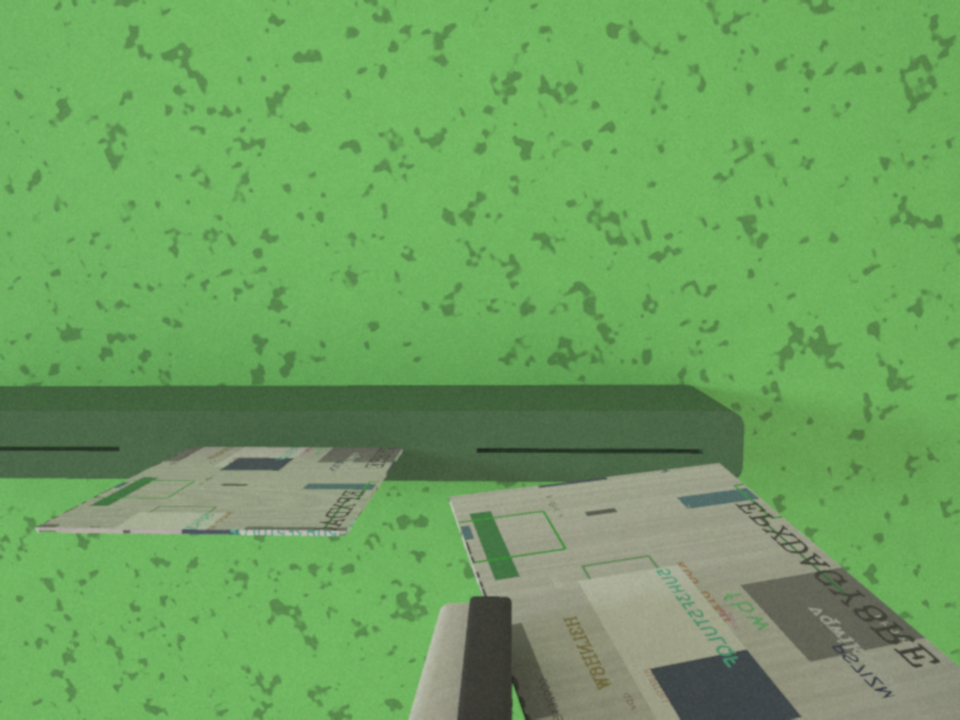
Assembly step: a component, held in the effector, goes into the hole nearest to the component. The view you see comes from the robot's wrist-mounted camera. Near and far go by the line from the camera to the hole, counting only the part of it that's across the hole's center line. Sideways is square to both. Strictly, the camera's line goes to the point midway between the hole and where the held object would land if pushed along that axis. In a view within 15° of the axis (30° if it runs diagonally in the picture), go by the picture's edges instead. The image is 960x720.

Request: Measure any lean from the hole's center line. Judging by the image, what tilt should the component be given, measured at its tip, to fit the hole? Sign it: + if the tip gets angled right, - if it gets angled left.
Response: 10.9°
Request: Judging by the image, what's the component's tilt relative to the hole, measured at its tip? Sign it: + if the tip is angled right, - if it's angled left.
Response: -10.9°
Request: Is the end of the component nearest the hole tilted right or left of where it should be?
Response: left
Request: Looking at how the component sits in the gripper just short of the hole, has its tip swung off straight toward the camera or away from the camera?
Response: Its tip has swung 18.4° toward the camera.
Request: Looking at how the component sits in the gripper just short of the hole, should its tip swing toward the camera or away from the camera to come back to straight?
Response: Its tip should swing 18.4° away from the camera.
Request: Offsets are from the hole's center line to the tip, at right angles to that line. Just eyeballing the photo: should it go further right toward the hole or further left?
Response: It should go further right.
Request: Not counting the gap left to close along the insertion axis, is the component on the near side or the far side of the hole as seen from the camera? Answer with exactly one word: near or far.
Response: near
